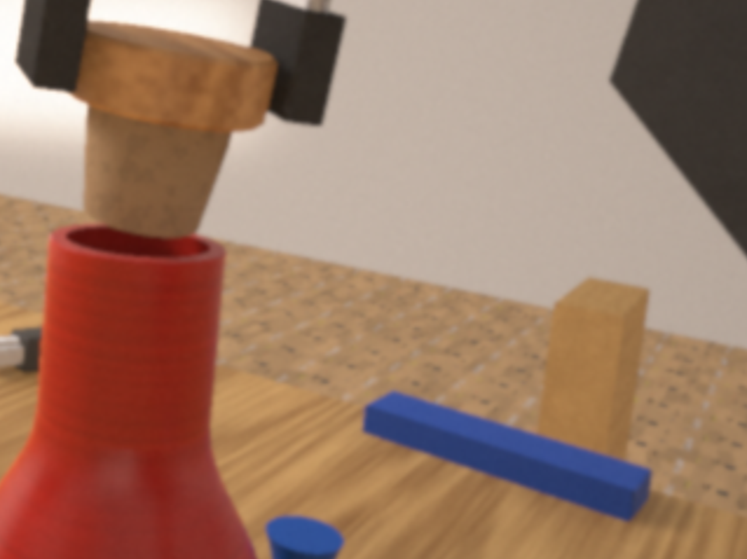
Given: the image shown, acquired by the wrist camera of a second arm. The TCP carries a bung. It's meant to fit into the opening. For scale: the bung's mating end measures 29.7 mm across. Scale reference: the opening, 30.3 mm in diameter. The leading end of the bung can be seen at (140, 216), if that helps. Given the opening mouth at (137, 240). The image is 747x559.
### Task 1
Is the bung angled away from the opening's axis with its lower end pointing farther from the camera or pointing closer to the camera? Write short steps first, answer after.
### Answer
If it were straight, the bung would be seen about 80° from end-on
It's seen about 74° from end-on
Its upper end leans 80 - 74 = 6° closer to the camera, so its lower end points farther from the camera
Answer: Farther
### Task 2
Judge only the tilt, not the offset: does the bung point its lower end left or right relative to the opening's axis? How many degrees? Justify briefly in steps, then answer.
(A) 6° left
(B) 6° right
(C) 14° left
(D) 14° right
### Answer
Lower end at (140, 216)
30 mm back along its center line: (167, 76)
If it were straight, that would be at (152, 73)
The difference has a component of 15.1 px right
At about 4.93 px/mm, that's 15.1 / 4.93 = 3.1 mm
Its upper end leans asin(3.1 / 30) = 6° that way, so its lower end points left
Answer: A
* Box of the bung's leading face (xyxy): [83, 198, 198, 237]
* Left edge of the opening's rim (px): (65, 234)
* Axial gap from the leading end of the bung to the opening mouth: 5.1 mm
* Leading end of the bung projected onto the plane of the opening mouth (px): (138, 240)
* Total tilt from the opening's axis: 8°
